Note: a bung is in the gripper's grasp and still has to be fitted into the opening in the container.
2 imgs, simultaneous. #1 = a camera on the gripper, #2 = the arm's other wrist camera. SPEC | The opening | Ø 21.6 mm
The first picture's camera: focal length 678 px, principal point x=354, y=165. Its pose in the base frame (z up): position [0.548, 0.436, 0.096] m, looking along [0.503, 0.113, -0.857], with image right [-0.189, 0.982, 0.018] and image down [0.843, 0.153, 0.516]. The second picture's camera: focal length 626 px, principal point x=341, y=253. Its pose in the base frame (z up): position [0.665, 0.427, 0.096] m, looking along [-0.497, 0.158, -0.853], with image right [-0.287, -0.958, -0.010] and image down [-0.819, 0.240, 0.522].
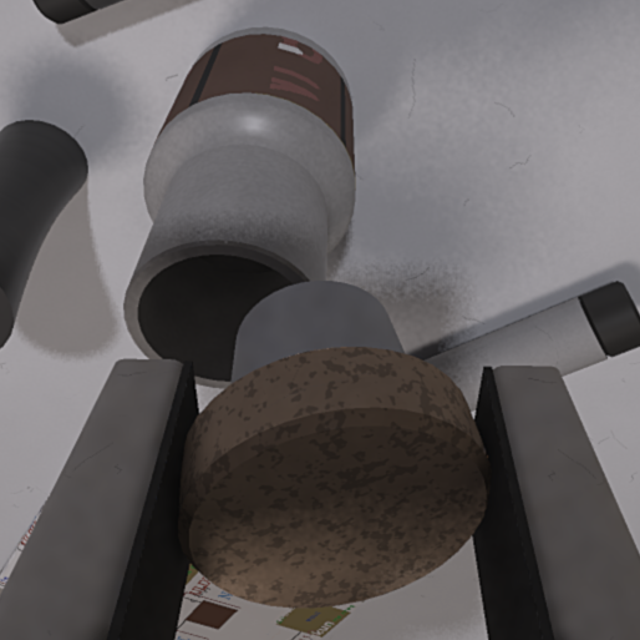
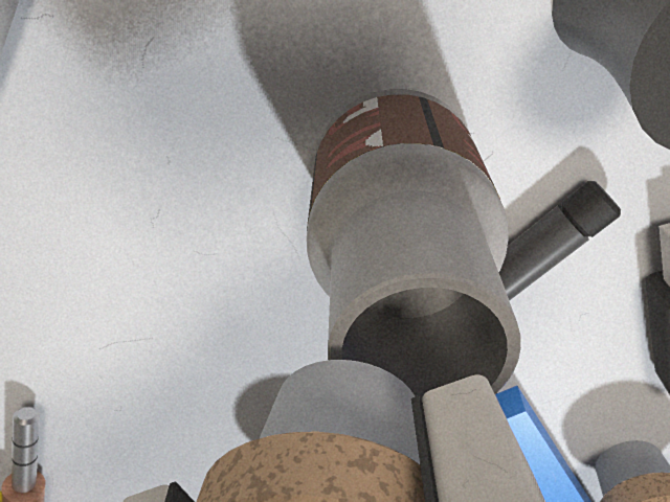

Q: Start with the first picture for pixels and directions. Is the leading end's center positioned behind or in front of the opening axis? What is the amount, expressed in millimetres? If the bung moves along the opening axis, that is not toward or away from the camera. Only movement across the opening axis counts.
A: in front, 2.5 mm

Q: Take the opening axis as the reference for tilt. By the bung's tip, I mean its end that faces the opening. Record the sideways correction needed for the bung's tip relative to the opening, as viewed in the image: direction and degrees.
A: Right, 8°

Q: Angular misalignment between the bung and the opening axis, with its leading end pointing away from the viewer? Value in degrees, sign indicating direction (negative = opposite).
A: 1
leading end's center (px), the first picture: x=315, y=341
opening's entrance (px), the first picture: x=224, y=322
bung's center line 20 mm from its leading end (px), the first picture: x=337, y=494
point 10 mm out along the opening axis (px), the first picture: x=211, y=385
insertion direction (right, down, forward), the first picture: [-0.02, -0.52, 0.86]
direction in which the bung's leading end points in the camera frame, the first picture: [-0.16, -0.51, 0.85]
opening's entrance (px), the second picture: x=423, y=355
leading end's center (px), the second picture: x=348, y=411
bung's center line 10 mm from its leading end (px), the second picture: x=337, y=478
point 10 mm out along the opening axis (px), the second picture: x=432, y=412
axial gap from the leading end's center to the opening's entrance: 4.2 mm
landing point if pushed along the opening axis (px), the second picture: x=348, y=389
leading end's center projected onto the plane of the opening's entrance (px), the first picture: x=316, y=316
